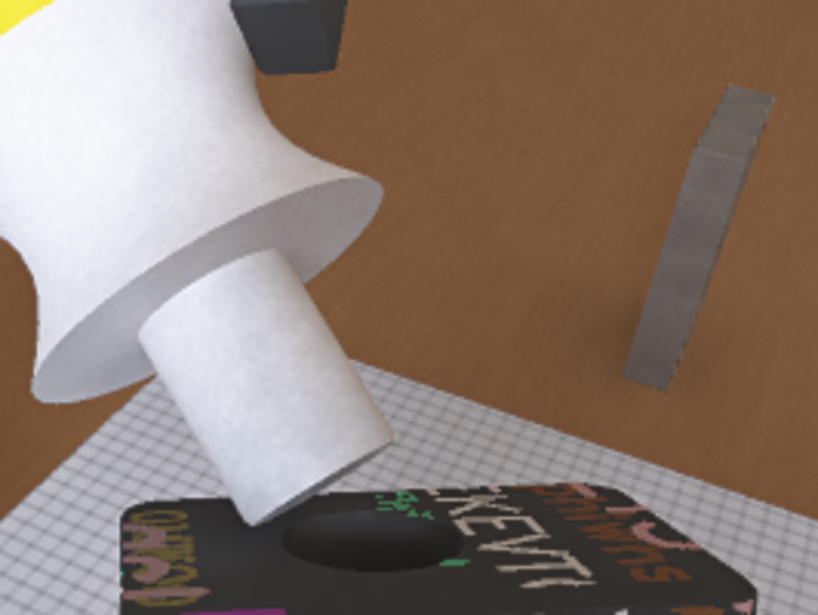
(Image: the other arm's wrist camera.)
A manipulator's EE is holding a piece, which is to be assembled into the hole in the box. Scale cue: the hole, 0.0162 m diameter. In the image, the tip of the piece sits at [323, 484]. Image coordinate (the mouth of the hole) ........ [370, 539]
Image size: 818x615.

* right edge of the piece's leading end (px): [394, 442]
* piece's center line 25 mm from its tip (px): [184, 253]
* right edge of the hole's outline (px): [463, 540]
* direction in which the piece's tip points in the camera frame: [0.51, 0.85, -0.15]
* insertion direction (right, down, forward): [0.01, 0.98, 0.21]
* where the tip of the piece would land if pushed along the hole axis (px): [323, 532]

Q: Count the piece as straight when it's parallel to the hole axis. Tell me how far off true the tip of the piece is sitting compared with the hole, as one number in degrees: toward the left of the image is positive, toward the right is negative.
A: -32°

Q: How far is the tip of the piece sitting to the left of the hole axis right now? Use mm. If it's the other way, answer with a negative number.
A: +4

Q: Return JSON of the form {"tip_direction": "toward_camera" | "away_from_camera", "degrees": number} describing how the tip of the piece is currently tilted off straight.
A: {"tip_direction": "toward_camera", "degrees": 20}

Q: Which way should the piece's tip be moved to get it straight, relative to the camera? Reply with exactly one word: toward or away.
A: away

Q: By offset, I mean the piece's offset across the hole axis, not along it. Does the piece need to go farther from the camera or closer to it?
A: Closer to the camera, by 2 mm.

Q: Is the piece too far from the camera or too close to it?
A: Too far from the camera, by 2 mm.
